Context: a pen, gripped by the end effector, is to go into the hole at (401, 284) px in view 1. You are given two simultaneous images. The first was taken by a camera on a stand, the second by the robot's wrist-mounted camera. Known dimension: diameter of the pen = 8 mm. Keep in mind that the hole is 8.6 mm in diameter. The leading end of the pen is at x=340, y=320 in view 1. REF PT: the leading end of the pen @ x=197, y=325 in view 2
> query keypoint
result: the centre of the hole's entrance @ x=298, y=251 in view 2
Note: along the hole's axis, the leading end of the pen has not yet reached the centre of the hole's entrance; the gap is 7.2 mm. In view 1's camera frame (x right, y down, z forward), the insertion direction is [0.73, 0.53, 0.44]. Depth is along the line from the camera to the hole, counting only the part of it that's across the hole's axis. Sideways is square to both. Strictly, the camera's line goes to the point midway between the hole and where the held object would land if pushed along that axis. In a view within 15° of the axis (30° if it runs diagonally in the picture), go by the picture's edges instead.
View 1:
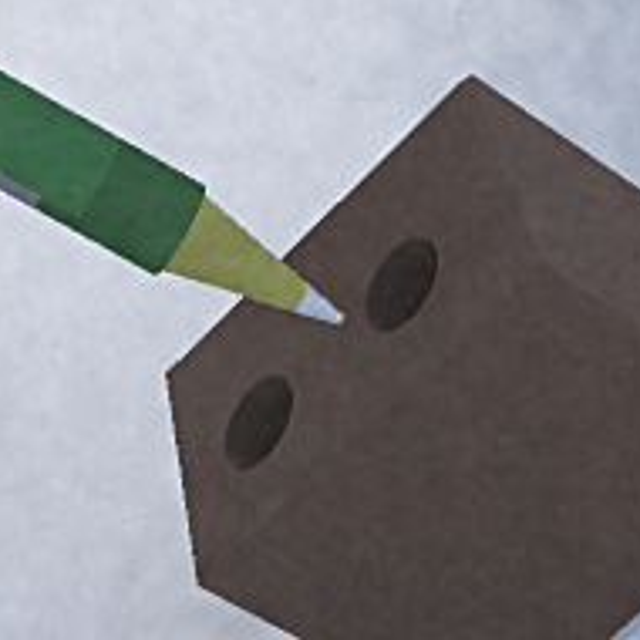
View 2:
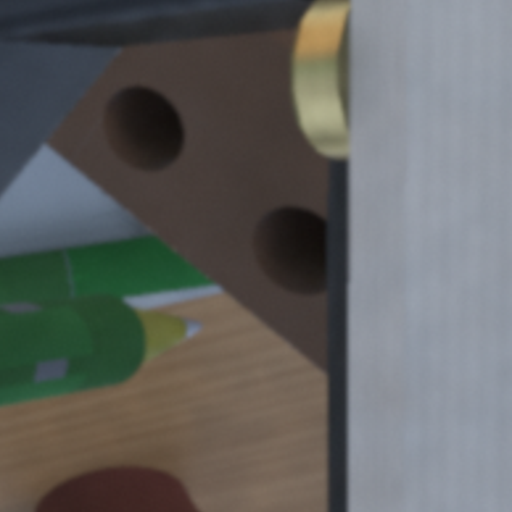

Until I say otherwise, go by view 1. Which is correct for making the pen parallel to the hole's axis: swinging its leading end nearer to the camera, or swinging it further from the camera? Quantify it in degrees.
further, 19°
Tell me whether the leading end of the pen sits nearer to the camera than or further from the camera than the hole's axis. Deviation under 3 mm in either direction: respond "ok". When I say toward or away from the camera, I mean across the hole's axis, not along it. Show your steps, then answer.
View 1: leading end at x=340, y=320, hole at x=401, y=284
View 2: leading end at x=197, y=325, hole at x=298, y=251
Let g be the gap along the axis, d the offset away from view 1's camera, and s the offset downward in view 1
s ≈ 4.9 mm
In view 1 it looks 2.6 mm out along the axis: 0.84 g + 0.54 d - 0.01 s = 2.6
In view 2 it looks 10.7 mm out along the axis: 0.6 g - 0.61 d + 0.52 s = 10.7
Solving: g = 7.2 mm, d = -6.3 mm
=> nearer
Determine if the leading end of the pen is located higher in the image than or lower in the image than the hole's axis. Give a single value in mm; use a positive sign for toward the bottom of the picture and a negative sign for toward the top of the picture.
+4.9
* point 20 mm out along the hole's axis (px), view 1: x=218, y=170
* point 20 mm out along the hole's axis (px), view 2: x=170, y=340
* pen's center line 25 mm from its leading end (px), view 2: x=29, y=351
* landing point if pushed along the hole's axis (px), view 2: x=240, y=295
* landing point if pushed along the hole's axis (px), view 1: x=406, y=359
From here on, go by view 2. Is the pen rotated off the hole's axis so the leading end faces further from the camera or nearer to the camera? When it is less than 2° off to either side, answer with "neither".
further
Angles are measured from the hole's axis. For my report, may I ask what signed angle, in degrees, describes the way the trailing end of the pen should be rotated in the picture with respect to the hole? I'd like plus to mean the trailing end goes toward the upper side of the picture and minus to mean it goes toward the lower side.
-14°
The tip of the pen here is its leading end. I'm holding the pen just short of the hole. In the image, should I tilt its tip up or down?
Up
